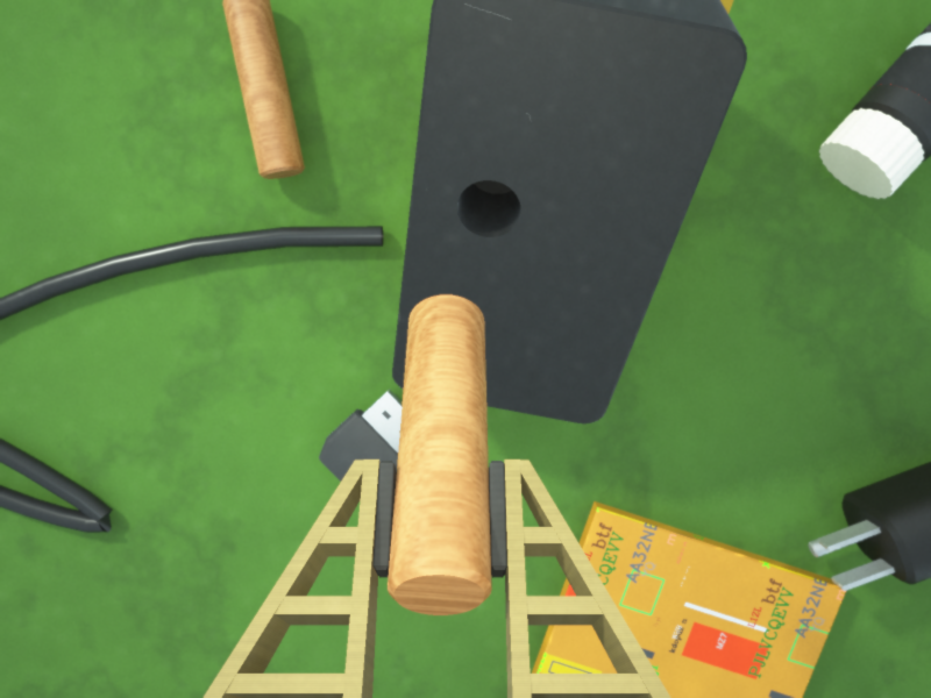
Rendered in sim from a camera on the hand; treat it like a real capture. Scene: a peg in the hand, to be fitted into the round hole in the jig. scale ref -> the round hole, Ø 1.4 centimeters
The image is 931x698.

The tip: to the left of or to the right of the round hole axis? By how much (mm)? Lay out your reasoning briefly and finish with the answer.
Tip at (446, 319), round hole at (488, 209)
Gap along the axis ≈ 39.6 mm
Pushed straight in, it lands at (470, 207)
Its miss has a component of 18.0 px left
Scale that way ≈ 4.6 px/mm
Offset = 18.0 / 4.6 = 3.9 mm
=> left, 3.9 mm
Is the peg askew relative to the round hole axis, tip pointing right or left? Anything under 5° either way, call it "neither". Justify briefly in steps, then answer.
Tip at (446, 319)
50 mm back along its center line: (439, 591)
If it were straight, that would be at (392, 570)
The difference has a component of 50.5 px right
At about 8.03 px/mm, that's 50.5 / 8.03 = 6.3 mm
Its rear end leans asin(6.3 / 50) = 7° that way, so its tip points left
=> left
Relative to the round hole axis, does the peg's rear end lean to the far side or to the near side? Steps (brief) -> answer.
Tip at (446, 319)
50 mm back along its center line: (439, 591)
If it were straight, that would be at (392, 570)
The difference has a component of 15.8 px to the far side
At about 4.29 px/mm, that's 15.8 / 4.29 = 3.7 mm
Its rear end leans asin(3.7 / 50) = 4° that way, so its tip points to the near side
=> far side
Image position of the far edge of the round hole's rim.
(483, 236)
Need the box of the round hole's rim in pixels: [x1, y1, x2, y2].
[457, 180, 520, 237]
